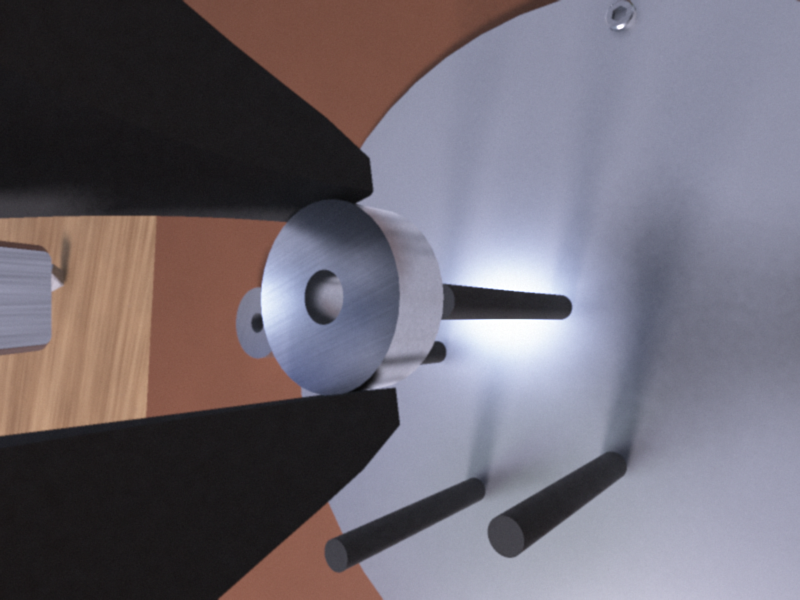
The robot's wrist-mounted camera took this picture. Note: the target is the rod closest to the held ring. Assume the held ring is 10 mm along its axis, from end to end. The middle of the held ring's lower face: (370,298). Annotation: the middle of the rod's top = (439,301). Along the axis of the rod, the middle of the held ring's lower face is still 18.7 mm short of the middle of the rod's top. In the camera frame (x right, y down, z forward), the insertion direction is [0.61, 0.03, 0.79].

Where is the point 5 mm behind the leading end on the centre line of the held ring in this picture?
(347,297)

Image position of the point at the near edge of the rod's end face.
(454,302)

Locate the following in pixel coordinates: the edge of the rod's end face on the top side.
(439,283)

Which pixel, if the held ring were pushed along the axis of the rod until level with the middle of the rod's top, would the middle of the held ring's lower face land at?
(442,301)

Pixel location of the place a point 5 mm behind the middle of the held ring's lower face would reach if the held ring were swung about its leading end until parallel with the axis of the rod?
(347,297)

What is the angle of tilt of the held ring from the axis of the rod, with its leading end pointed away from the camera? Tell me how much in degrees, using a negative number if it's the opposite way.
0

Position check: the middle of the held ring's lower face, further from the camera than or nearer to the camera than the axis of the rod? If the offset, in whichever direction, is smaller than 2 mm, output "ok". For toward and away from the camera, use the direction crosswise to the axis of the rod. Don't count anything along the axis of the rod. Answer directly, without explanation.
ok

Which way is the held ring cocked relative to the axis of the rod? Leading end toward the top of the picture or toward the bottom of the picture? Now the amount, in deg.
Up, 1°

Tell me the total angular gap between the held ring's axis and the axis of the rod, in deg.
1°
